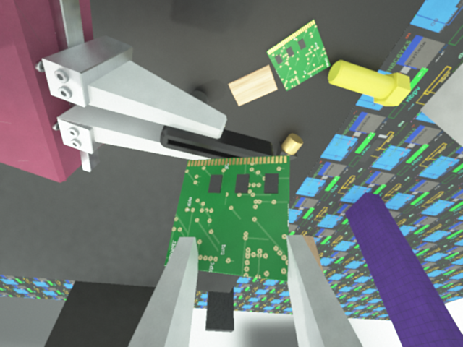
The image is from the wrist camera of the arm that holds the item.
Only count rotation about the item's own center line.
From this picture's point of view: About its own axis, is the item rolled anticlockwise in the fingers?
Yes

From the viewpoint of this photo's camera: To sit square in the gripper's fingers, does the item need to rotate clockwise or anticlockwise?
Clockwise
